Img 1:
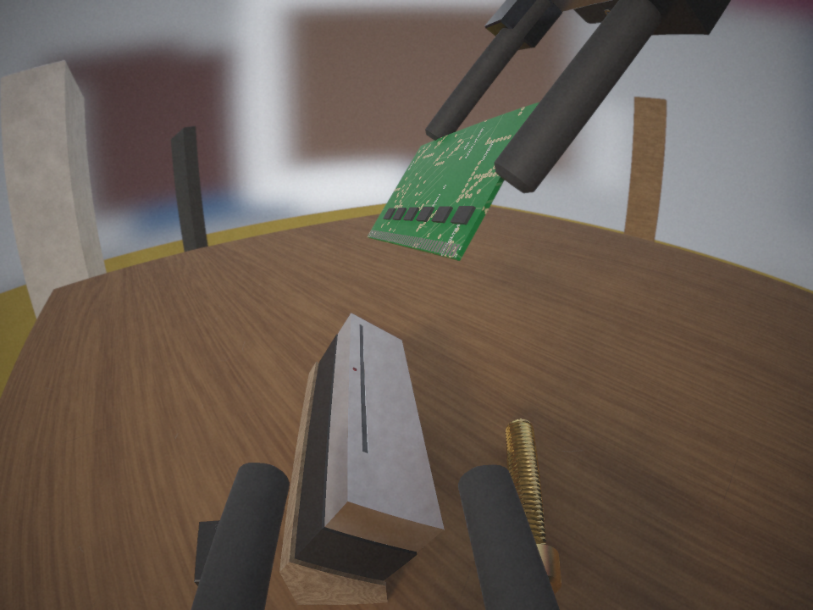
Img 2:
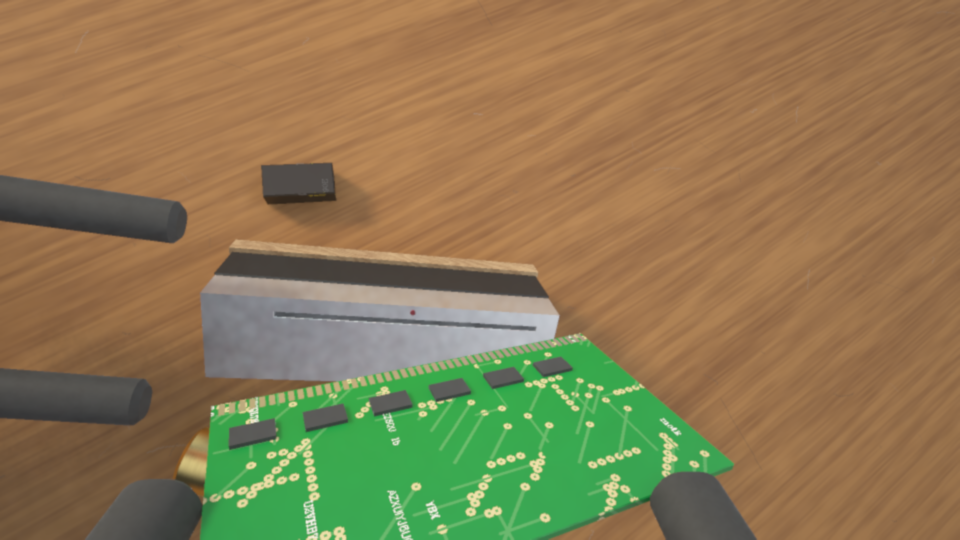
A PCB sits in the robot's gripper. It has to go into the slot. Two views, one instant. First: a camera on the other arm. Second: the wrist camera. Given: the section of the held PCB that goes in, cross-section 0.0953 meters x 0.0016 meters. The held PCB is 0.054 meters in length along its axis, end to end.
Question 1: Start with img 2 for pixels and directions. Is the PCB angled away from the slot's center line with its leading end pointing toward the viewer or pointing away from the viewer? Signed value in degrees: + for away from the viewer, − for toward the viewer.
-2

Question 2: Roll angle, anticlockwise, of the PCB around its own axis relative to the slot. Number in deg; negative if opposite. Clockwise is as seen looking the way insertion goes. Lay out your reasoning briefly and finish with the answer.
Across its leading end, its midline runs from [224, 406] to [572, 336]
Matched to the slot, that would run from [222, 388] to [570, 350]
So it's rolled about 6° anticlockwise
Final answer: +6

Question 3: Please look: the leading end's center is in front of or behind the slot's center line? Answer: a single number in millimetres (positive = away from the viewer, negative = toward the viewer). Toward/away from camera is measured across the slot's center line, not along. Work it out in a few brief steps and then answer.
Img 2: leading end at [423, 366], slot at [411, 322]
Img 1: leading end at [399, 245], slot at [362, 373]
Let g be the gap along the axis, d the offset away from img 2's camera, and s the offset to the right in img 2
s ≈ 2.3 mm
In img 2 it looks 11.5 mm out along the axis: 0.48 g + 0.88 d - 0.01 s = 11.5
In img 1 it looks 45.8 mm out along the axis: 0.89 g + 0.22 d + 0.4 s = 45.8
Solving: g = 54.5 mm, d = -16.7 mm
Final answer: -16.7

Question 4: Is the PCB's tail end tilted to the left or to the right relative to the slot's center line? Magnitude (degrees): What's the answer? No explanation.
Right, 14°
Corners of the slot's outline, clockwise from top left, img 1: [359, 325], [363, 327], [367, 448], [362, 446]
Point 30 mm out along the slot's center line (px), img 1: [400, 318]
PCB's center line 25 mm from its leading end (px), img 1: [431, 188]
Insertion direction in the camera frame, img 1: [-0.55, 0.79, 0.28]
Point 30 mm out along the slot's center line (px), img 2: [414, 368]
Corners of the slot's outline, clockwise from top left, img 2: [280, 312], [530, 326], [529, 331], [280, 317]
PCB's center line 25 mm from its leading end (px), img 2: [459, 430]
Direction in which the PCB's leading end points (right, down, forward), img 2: [-0.40, -0.38, 0.83]
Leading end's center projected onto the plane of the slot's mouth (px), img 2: [414, 279]
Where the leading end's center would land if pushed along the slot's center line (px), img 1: [327, 356]

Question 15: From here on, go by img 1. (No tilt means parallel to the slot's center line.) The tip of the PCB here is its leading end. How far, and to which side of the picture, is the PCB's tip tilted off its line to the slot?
5° to the right

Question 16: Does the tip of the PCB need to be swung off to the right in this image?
No.
